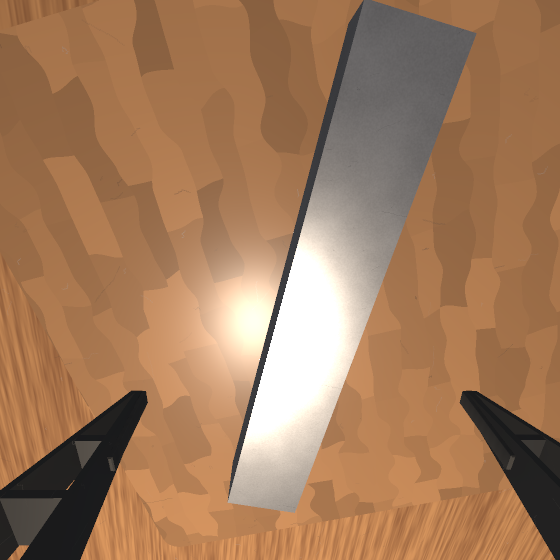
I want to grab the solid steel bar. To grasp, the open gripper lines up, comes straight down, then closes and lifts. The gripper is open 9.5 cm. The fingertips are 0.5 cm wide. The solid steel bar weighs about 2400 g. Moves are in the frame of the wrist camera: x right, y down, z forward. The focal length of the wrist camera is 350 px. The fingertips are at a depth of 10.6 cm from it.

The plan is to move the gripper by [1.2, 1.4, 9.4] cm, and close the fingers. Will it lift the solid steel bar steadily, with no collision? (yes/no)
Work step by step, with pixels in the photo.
Open fingertips: [230, 366] and [397, 367]
Their height above the table: 0.9 cm
Way in: clear.
The fingers overlap it by 2.0 cm from their tips.
Width at the pads: 4.3 cm
Once gripped, the pads press on it about 10° from head-on.
Weight: about 2400 g
Center of mass: [316, 315], 3.6 cm horizontally from the middle of where it's gripped
That's more twist than the pads can resist.
Answer: no
